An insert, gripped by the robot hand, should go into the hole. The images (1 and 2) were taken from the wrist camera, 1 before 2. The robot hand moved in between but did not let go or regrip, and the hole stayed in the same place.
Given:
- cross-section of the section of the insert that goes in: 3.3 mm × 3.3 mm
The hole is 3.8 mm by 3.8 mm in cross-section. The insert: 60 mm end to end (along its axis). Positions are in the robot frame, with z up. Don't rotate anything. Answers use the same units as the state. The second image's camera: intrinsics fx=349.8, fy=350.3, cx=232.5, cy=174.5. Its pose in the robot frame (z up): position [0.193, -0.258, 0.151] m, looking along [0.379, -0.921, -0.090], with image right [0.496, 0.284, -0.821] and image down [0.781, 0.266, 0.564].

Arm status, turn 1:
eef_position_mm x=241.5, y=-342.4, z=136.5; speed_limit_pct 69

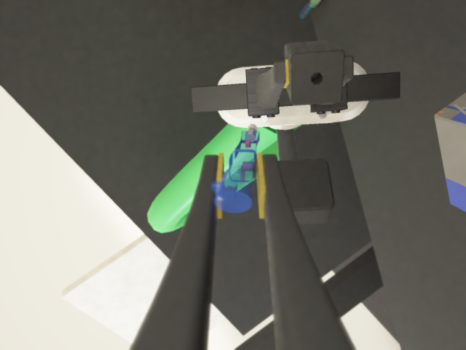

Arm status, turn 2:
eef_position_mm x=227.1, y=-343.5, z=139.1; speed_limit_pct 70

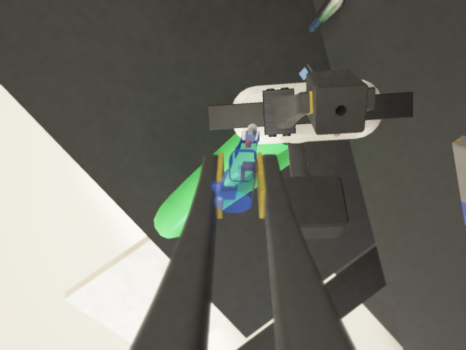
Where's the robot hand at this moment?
x=227.1, y=-343.5, z=139.1
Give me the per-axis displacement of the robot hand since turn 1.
x=-14.4, y=-1.1, z=2.6
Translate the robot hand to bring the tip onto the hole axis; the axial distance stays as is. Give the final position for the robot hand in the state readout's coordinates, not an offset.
x=237.1, y=-332.1, z=111.4
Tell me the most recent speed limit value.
70%
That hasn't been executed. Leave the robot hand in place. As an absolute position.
x=227.1, y=-343.5, z=139.1
